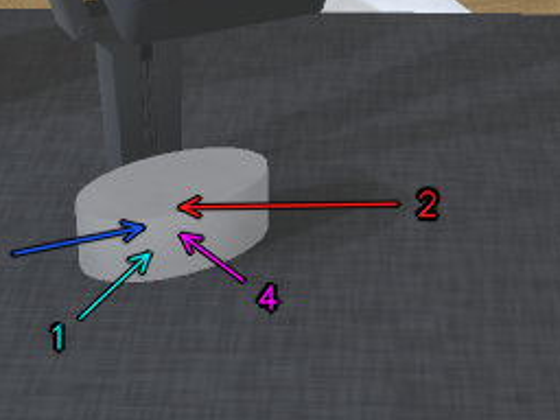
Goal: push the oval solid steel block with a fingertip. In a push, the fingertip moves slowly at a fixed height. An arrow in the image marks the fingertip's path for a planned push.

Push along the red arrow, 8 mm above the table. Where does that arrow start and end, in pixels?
From (397, 203) to (181, 207)

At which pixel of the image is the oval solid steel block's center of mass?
(174, 212)

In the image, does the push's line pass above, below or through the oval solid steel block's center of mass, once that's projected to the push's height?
Above it

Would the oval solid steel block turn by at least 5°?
Yes
